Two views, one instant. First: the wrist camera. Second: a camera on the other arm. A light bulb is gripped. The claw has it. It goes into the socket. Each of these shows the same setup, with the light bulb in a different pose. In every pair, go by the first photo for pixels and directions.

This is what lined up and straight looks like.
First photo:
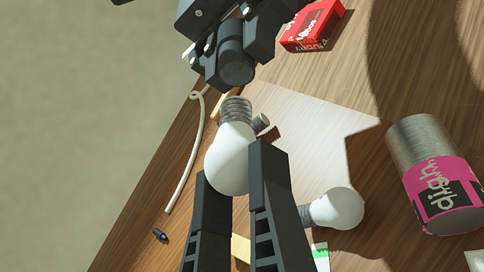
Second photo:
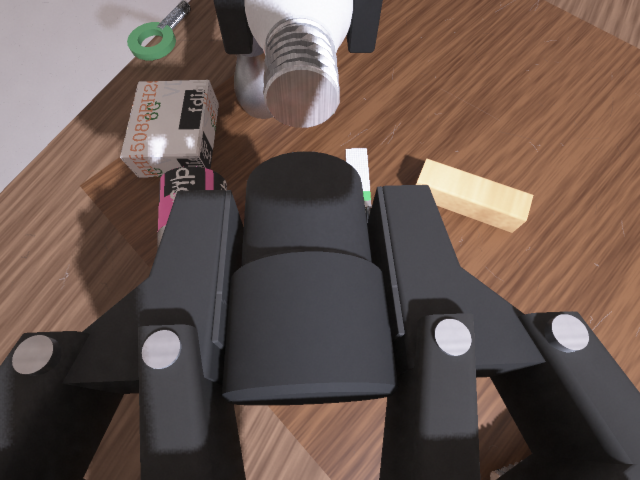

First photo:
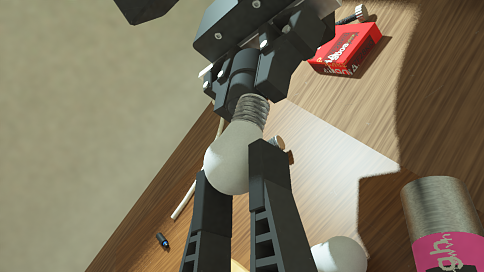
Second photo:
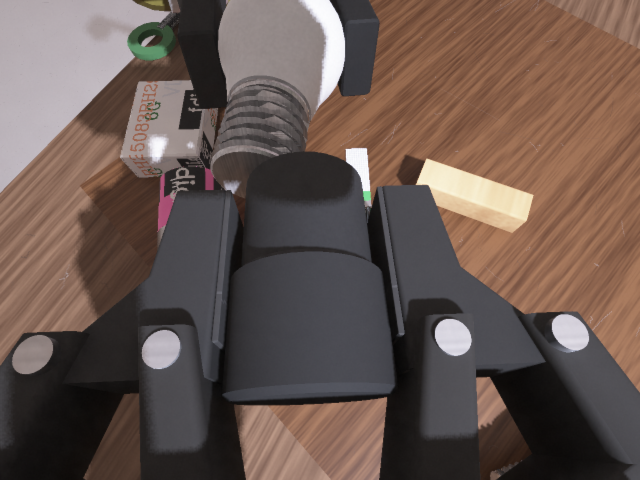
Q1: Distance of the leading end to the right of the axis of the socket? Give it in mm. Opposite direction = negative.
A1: 4.5

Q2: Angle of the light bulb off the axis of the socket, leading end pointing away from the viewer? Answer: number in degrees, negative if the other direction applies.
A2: -5

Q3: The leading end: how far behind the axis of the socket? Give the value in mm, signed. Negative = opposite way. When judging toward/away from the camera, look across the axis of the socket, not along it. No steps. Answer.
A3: -8.0
